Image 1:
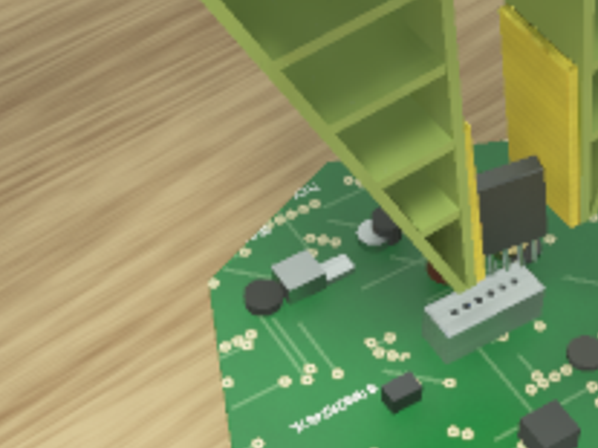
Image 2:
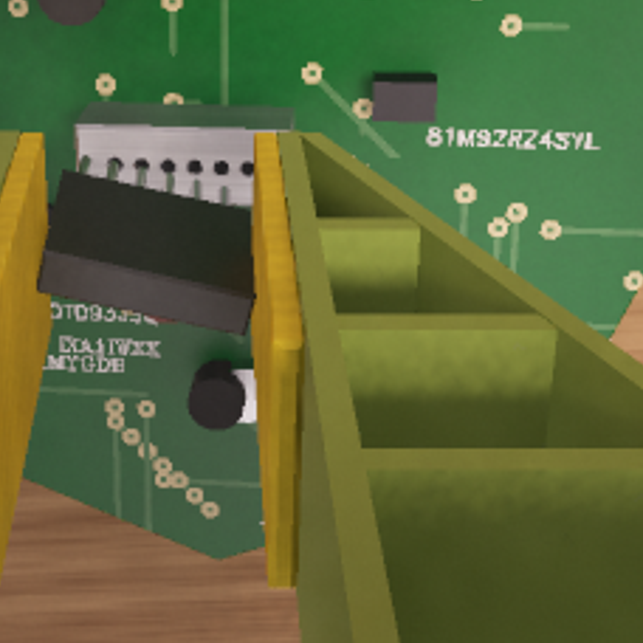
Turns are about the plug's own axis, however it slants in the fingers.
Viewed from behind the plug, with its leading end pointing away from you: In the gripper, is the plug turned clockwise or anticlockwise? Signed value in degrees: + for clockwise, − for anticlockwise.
13

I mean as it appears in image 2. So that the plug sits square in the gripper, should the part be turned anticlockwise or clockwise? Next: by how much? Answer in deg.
Anticlockwise, 13°

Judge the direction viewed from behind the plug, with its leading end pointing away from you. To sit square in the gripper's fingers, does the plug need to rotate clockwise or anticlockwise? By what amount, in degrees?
Anticlockwise, 13°
